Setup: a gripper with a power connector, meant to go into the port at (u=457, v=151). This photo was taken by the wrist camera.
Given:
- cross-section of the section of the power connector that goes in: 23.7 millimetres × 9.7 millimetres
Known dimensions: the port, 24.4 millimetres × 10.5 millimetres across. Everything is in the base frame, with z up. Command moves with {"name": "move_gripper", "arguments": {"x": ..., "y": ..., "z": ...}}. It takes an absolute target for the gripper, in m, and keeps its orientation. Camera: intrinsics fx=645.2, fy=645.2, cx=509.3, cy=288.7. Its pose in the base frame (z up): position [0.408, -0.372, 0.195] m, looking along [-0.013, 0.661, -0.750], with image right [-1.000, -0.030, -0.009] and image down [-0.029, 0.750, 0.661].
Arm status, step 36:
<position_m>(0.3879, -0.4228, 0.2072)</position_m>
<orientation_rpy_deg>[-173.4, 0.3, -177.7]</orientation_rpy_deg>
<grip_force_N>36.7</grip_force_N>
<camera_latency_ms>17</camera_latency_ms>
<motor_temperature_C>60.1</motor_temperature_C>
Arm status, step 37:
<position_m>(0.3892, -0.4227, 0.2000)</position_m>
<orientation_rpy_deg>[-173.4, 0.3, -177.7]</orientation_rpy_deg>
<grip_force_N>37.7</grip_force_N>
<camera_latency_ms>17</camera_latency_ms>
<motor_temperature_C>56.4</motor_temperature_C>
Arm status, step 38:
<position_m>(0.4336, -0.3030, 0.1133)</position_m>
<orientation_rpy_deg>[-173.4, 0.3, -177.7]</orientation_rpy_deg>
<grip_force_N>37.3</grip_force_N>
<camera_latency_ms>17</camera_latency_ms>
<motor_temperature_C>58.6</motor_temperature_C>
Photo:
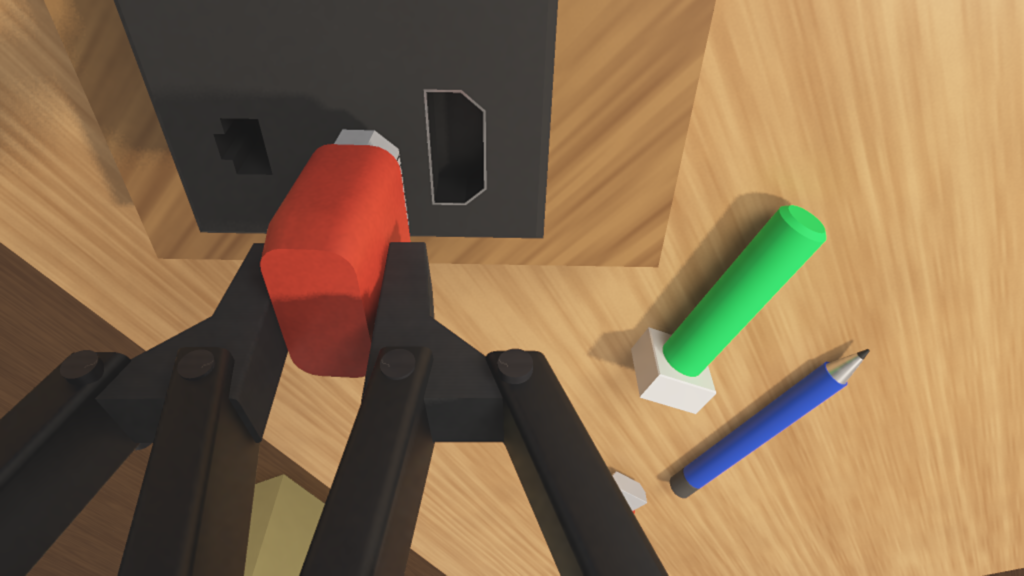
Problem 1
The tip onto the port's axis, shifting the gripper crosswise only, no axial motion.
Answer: {"name": "move_gripper", "arguments": {"x": 0.4191, "y": -0.3066, "z": 0.1133}}
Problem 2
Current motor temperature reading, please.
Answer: 58.6 C
